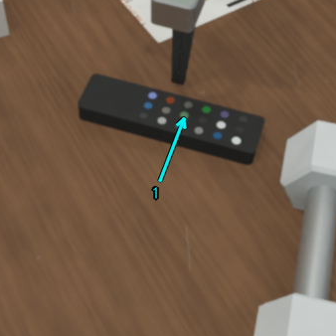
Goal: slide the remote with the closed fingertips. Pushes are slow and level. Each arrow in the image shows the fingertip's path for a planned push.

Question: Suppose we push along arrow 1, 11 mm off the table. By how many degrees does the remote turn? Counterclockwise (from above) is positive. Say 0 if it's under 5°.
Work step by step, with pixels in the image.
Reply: The push goes from (160, 180) to (183, 118).
In the image, it goes mostly up.
The center of mass is at (170, 118).
The push's line passes right of the center of mass.
Pushing up, right of the center of mass, turns it counterclockwise.
Answer: 13
